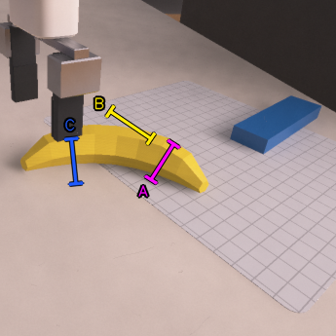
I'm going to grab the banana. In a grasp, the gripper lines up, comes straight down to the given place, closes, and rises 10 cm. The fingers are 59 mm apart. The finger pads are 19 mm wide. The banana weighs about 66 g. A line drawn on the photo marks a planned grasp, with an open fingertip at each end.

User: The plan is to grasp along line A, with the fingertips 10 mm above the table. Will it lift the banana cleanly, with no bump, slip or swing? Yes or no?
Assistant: Yes
